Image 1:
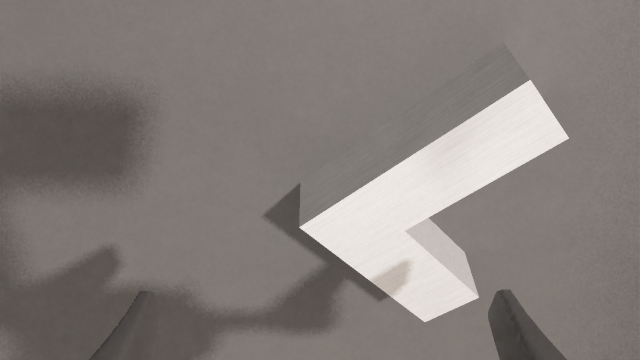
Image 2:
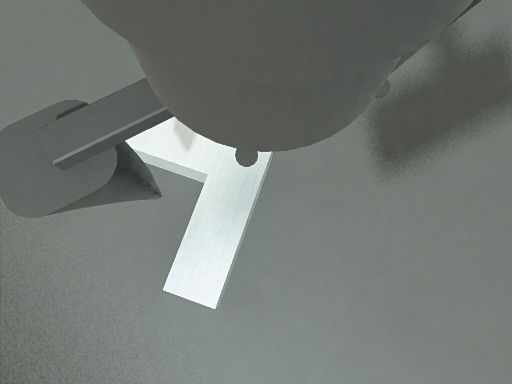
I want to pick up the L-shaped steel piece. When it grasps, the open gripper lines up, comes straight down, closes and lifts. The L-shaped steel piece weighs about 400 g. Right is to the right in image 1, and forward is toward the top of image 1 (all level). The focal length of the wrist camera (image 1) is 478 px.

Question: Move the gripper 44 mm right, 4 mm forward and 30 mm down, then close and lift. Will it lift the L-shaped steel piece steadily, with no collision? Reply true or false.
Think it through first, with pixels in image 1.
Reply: Open fingertips: [329, 207] and [612, 207]
Their height above the table: 16 mm
Way in: a finger hits the L-shaped steel piece at [321, 226].
Answer: false

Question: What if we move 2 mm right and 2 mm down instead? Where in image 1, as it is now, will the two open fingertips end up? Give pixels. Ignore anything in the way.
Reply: [168, 297] and [498, 295]

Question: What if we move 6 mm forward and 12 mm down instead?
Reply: [164, 251] and [483, 251]
